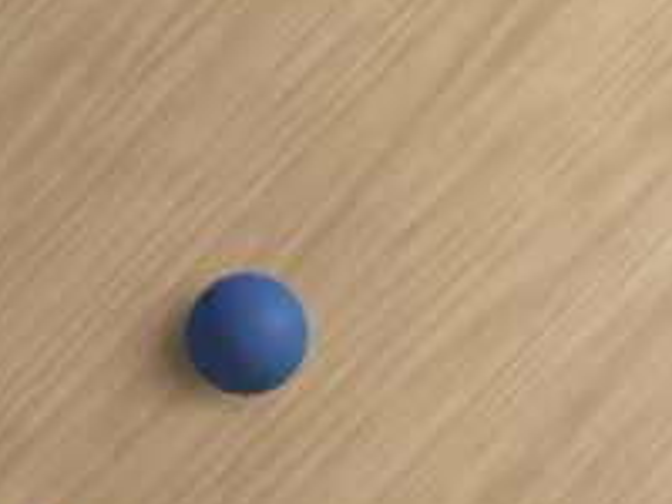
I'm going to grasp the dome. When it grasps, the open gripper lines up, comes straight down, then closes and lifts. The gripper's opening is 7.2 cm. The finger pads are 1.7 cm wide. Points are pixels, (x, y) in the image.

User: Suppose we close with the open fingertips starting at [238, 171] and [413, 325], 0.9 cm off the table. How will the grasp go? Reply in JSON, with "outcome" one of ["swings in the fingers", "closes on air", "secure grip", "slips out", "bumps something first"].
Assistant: {"outcome": "closes on air"}
